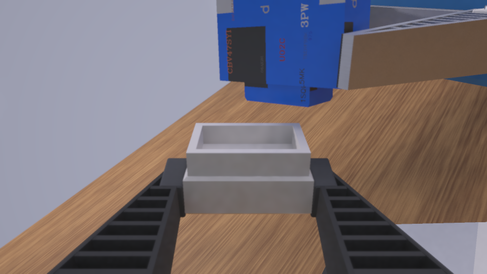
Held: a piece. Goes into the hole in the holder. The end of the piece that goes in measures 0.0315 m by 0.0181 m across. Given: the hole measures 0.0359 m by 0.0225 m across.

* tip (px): [287, 100]
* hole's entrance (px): [248, 136]
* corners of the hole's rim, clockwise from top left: [202, 125], [292, 125], [300, 149], [195, 149]
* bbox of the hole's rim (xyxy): [195, 125, 300, 149]
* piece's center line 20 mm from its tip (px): [287, 51]
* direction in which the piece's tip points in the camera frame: [0.03, 0.97, 0.26]
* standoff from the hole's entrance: 7.0 mm
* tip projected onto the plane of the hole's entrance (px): [286, 116]
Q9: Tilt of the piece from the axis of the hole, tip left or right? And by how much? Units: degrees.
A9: 2° right
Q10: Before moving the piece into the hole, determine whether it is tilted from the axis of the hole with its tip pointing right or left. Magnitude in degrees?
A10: 2° right
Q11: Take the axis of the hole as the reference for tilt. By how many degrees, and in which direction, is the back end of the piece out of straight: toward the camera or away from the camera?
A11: 8°, away from the camera
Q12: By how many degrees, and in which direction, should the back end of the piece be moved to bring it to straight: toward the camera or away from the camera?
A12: 8°, toward the camera
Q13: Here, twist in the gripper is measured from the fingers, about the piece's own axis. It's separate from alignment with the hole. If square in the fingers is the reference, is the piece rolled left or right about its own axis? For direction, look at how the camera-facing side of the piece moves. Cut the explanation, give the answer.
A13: right
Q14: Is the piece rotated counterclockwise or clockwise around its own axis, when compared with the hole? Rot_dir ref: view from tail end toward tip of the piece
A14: clockwise
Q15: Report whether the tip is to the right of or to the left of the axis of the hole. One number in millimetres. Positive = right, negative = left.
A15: 15.1
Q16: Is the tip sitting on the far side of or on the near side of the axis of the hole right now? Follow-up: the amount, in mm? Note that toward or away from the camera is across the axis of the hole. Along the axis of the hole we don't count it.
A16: 23.0 mm to the far side
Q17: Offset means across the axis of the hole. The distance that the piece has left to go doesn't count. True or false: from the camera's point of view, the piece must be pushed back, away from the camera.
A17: False
